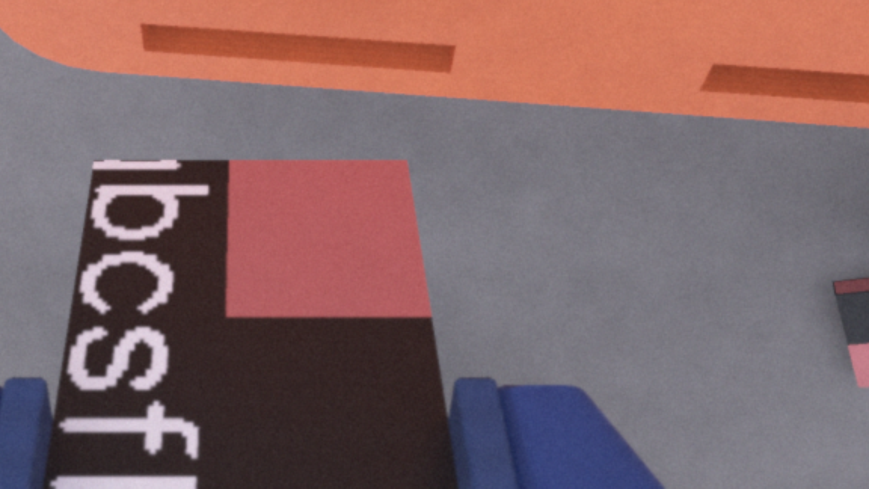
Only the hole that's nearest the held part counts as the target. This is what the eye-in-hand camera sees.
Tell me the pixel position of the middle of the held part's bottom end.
[250, 168]

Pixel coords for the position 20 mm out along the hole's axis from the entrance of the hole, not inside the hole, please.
[274, 267]

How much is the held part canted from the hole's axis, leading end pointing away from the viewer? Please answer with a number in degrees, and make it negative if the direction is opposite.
+17

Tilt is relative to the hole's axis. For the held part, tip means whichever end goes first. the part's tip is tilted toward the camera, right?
no

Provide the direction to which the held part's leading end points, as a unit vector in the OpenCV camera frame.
[0.00, -0.61, 0.79]

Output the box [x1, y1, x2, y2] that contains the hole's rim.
[140, 23, 456, 73]

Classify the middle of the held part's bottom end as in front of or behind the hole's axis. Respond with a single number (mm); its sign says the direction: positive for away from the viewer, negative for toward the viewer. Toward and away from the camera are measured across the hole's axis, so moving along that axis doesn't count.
+1

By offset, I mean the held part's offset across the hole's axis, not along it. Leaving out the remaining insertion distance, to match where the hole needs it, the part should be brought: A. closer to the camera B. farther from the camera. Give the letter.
A

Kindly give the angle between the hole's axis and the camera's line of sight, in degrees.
53

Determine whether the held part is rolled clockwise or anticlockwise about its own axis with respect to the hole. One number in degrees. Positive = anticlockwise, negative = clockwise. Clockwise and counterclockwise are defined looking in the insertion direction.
0

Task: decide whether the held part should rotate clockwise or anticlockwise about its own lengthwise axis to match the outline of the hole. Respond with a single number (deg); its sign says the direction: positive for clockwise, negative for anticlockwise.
0

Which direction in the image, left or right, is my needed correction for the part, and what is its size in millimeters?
Right, 3 mm

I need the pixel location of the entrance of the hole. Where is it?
[296, 48]

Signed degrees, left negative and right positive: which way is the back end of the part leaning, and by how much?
+5°

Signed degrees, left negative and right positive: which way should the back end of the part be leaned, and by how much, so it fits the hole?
-5°

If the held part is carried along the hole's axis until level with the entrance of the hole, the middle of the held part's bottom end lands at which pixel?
[264, 51]

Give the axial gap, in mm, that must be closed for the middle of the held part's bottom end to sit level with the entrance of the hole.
11 mm

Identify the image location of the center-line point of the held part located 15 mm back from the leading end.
[250, 317]

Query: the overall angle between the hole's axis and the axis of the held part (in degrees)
18
